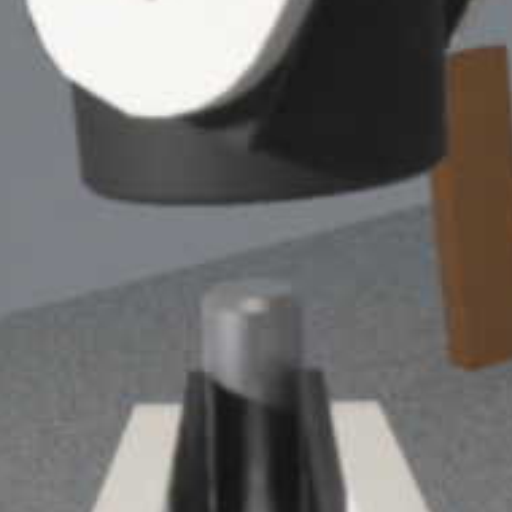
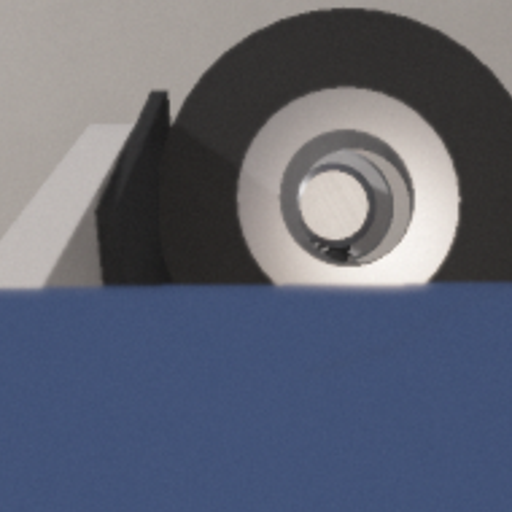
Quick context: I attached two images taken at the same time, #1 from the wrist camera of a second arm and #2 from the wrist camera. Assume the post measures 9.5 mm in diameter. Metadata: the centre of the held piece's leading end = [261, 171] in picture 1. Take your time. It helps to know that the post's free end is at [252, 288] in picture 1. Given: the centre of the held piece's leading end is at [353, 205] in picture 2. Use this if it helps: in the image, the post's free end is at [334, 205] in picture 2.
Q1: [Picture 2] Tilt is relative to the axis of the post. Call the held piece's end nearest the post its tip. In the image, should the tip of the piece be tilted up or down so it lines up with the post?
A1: up
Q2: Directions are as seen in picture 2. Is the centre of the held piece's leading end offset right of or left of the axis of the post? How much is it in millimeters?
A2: 2.1 mm right
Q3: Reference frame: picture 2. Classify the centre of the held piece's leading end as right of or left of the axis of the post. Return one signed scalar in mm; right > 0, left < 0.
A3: 2.1
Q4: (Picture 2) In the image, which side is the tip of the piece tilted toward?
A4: Right
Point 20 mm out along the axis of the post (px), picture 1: [247, 69]
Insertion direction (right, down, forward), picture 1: [0.04, 0.97, 0.24]
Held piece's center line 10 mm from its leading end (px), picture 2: [350, 201]
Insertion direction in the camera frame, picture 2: [0.10, 0.21, 0.97]
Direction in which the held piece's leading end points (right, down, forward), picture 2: [0.13, 0.25, 0.96]
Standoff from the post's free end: 10.6 mm
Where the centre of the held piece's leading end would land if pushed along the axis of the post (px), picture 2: [353, 205]
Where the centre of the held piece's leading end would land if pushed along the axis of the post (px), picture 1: [263, 283]
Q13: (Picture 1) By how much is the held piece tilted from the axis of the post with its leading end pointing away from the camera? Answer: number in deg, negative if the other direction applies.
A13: 1
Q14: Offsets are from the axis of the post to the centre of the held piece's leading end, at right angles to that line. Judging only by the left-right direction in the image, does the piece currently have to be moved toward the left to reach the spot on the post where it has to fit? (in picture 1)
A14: Yes
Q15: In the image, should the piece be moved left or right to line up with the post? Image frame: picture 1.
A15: Left
